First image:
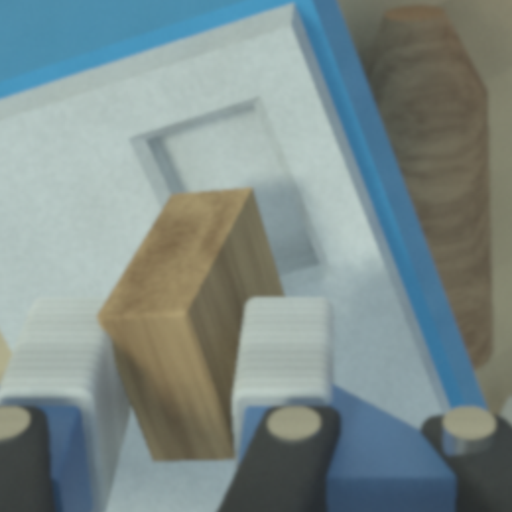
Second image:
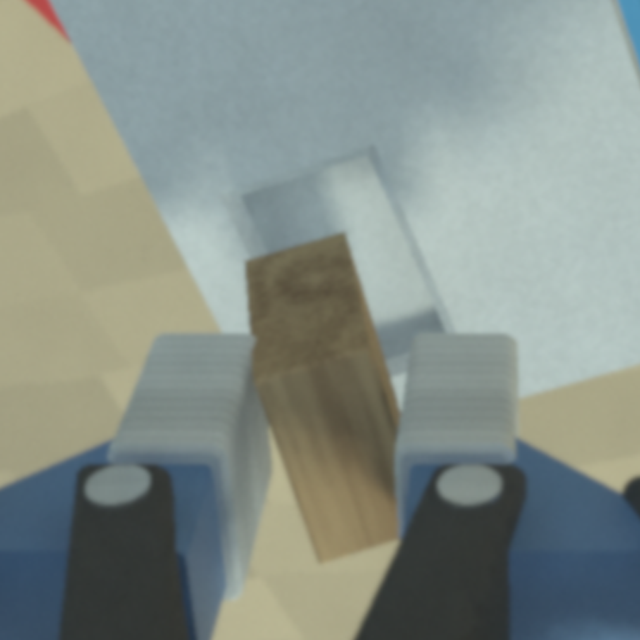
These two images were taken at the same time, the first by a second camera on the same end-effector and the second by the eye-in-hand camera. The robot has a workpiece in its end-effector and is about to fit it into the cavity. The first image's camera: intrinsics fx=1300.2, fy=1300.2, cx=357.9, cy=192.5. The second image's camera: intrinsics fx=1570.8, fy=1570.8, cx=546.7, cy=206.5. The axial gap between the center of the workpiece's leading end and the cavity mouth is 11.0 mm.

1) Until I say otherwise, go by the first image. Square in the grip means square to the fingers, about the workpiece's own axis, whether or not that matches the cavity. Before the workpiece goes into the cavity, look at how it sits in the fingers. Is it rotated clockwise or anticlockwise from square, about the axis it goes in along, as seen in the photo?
It's rotated anticlockwise from square.
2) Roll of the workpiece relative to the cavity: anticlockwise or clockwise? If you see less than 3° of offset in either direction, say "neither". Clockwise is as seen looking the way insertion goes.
Clockwise
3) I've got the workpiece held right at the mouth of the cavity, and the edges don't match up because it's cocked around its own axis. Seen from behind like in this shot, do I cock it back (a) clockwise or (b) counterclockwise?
b
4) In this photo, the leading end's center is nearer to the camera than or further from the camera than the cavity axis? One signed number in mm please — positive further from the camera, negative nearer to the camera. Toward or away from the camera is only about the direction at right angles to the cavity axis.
0
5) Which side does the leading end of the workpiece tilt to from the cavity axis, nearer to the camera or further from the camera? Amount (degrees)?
7° nearer
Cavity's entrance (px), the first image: [234, 209]
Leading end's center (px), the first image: [234, 259]
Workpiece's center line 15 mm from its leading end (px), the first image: [194, 339]
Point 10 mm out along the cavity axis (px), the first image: [226, 250]
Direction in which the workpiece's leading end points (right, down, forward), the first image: [0.20, -0.52, 0.83]
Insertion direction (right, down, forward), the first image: [0.00, -0.47, 0.88]
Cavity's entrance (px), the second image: [346, 277]
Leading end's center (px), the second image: [322, 329]
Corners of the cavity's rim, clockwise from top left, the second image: [237, 202], [366, 161], [449, 348], [327, 383]
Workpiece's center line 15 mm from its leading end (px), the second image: [335, 408]
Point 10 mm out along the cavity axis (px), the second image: [334, 329]
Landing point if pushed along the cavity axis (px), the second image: [336, 272]
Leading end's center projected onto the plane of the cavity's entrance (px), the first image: [242, 213]
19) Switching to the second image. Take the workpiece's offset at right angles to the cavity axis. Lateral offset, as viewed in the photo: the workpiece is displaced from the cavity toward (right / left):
Left
